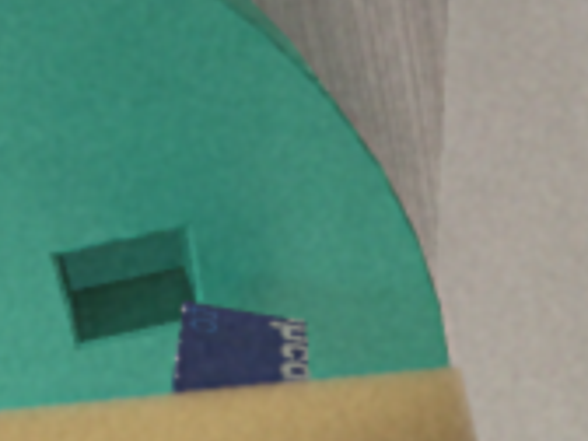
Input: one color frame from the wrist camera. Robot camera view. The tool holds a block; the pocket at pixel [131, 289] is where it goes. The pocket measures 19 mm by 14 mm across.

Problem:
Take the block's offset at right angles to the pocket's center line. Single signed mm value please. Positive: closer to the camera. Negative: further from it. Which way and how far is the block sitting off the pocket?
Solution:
-8.8
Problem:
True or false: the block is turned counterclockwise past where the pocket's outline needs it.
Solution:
False
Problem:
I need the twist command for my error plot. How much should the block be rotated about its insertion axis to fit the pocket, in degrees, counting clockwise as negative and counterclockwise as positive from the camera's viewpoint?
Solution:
17°
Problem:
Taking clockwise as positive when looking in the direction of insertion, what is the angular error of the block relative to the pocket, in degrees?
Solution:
17°
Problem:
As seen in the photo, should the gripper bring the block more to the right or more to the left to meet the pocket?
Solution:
It should bring it more to the left.
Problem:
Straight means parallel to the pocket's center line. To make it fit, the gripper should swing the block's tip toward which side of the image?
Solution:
Left
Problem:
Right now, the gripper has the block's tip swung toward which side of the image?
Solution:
Right
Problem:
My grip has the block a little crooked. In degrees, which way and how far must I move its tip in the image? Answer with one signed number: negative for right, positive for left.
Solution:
12°
